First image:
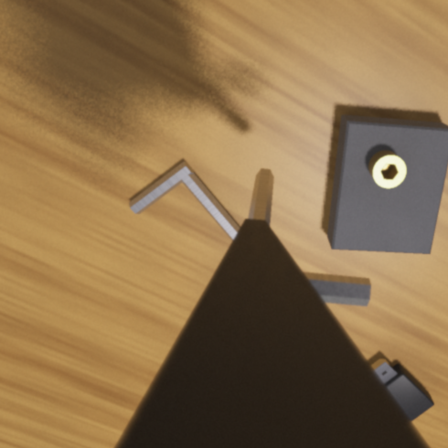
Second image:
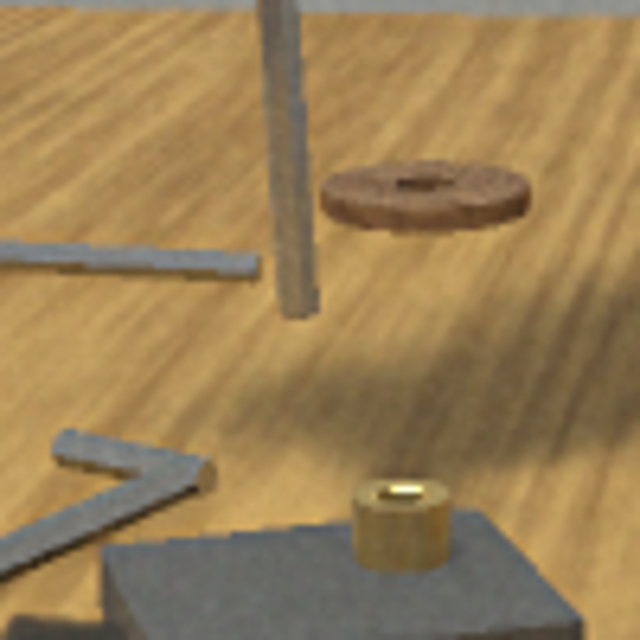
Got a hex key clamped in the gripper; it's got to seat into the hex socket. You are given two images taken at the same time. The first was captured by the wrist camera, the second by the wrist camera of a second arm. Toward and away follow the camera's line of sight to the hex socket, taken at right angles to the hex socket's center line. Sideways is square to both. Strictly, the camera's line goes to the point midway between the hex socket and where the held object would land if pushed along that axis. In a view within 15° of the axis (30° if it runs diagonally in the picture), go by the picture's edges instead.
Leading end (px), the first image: [265, 175]
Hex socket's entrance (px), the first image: [389, 171]
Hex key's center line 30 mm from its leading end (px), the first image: [260, 211]
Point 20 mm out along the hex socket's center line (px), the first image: [405, 189]
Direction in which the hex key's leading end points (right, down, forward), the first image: [-0.03, -0.41, 0.91]
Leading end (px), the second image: [299, 315]
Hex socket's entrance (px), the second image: [401, 494]
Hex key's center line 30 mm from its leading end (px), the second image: [282, 77]
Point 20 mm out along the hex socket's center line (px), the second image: [400, 325]
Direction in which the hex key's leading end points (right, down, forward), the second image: [0.07, 0.94, 0.34]
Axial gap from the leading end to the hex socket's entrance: 10.3 mm
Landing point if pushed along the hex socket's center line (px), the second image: [300, 393]
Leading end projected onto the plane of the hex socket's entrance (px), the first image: [264, 167]
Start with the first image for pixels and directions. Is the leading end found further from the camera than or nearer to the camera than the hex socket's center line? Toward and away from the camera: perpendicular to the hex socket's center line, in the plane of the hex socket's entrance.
Nearer
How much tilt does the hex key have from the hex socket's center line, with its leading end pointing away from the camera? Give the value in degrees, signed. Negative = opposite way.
0
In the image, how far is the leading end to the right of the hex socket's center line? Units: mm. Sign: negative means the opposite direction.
-36.5
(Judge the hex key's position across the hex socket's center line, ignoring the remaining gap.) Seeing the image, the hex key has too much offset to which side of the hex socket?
The left
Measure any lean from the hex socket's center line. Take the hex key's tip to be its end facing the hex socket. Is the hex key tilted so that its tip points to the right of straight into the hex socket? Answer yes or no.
yes
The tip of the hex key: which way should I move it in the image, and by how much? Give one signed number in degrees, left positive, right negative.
4°
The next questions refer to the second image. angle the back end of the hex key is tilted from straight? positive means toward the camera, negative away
-3°
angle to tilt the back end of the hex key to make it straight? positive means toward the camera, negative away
+3°
